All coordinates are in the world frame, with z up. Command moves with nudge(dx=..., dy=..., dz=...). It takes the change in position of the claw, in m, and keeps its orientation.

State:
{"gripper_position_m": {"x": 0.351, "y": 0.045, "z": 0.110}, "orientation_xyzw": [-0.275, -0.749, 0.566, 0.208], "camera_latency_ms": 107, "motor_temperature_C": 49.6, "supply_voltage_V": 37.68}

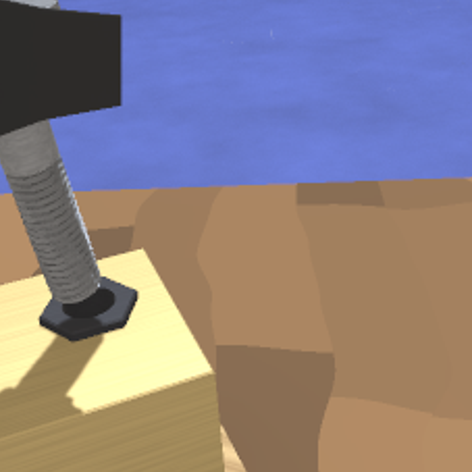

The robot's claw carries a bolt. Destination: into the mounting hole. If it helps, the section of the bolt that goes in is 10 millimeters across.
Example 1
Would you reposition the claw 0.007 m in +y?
nudge(dx=0.000, dy=0.007, dz=0.000)
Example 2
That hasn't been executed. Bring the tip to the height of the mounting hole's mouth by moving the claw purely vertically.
nudge(dx=0.000, dy=0.000, dz=-0.008)
